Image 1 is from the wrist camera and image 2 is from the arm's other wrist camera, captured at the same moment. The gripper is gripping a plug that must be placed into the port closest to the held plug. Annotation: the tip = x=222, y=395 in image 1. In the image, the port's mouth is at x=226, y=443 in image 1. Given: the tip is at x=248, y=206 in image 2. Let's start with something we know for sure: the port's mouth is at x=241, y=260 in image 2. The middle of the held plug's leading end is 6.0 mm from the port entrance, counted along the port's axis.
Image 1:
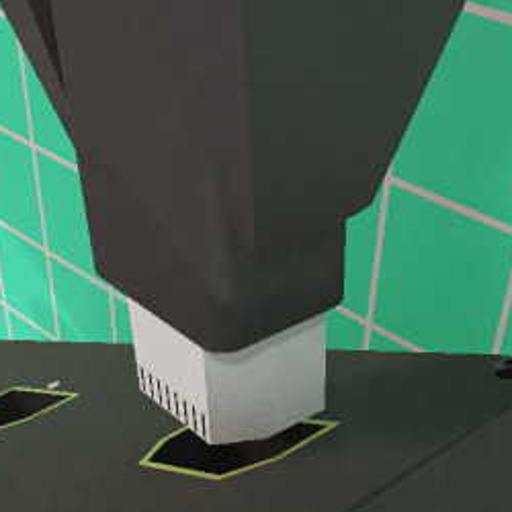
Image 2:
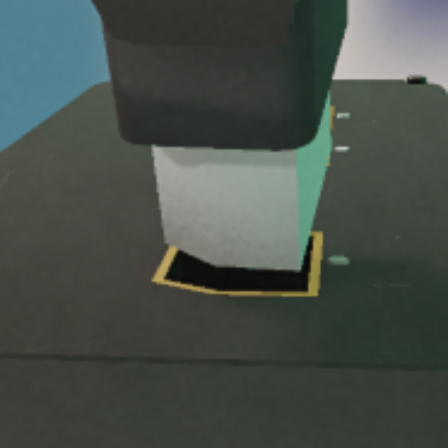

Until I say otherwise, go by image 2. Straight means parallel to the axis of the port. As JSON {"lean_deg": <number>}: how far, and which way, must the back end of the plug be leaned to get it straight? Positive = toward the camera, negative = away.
{"lean_deg": -20}
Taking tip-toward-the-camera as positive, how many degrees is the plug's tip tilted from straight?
-20 degrees
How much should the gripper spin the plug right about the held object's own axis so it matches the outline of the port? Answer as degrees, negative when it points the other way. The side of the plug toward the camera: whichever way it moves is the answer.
7
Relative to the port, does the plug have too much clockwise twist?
Yes.
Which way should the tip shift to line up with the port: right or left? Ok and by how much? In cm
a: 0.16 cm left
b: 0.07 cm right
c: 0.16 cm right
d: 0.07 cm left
d
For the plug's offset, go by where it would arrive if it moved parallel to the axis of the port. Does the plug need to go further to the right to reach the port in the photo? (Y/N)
N
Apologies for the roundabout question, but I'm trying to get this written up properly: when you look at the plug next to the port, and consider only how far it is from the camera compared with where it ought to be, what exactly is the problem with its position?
It's too close to the camera
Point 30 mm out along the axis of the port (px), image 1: x=152, y=188
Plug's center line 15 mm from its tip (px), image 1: x=214, y=277
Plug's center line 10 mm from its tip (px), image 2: x=242, y=117
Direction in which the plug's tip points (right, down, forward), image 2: [0.07, 0.69, 0.72]
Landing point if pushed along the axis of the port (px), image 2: x=248, y=263
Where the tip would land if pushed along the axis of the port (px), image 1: x=235, y=441
